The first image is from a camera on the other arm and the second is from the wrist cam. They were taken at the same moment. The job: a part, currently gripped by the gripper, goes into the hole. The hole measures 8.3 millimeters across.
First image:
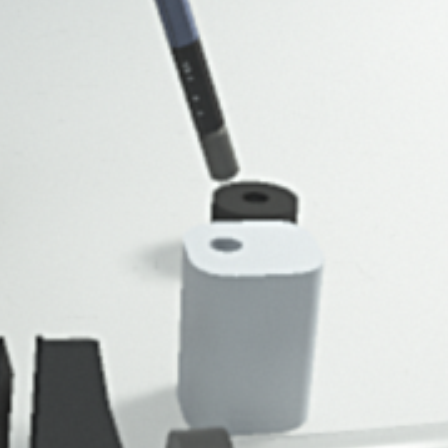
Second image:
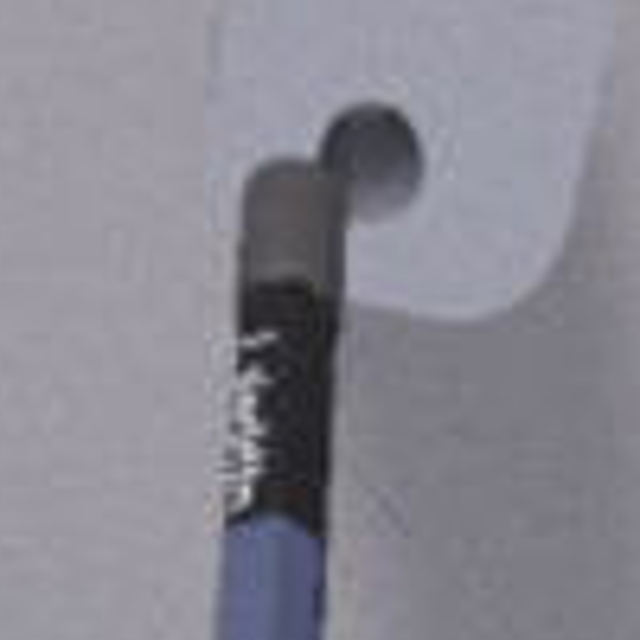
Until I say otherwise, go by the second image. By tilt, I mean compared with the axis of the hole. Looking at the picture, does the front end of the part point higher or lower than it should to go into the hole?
higher

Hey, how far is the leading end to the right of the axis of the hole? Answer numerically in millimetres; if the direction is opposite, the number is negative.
-5.9

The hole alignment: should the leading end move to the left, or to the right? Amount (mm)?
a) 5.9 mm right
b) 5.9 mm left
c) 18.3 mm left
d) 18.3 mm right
a

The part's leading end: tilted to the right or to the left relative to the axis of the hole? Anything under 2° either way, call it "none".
Right

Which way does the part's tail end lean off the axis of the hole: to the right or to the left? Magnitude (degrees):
5° left

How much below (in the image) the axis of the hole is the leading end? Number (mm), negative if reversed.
-1.8
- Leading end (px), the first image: [226, 176]
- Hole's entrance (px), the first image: [225, 244]
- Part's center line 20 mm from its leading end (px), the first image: [203, 102]
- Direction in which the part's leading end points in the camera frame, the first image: [0.27, 0.87, 0.41]
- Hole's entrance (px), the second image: [371, 163]
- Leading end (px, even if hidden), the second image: [295, 199]
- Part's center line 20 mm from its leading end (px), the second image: [283, 392]
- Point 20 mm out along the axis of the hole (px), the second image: [383, 247]
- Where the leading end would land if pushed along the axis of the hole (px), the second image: [292, 139]
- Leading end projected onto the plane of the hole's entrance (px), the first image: [222, 233]

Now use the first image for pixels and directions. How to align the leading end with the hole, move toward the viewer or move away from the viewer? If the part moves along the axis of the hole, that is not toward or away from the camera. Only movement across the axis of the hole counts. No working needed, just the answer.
Toward
